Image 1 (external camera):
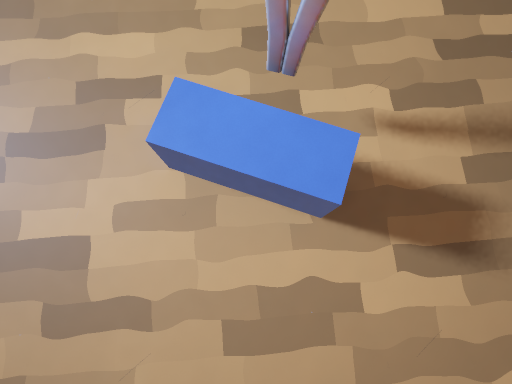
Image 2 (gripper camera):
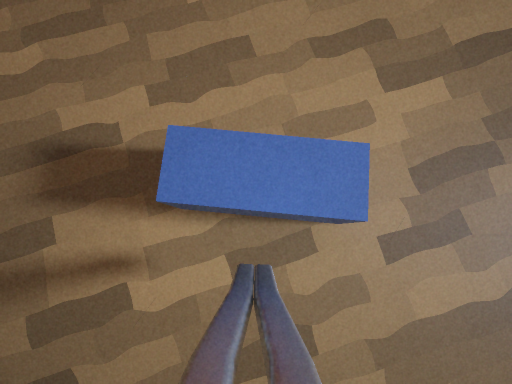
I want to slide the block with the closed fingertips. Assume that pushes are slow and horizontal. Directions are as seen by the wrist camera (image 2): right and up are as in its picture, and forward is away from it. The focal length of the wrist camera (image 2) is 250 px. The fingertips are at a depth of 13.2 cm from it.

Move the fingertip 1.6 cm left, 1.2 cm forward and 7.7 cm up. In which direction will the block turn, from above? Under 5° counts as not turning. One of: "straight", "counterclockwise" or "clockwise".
clockwise

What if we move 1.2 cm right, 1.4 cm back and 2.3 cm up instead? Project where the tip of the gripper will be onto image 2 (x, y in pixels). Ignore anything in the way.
(280, 233)

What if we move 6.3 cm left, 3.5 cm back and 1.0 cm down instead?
(90, 327)
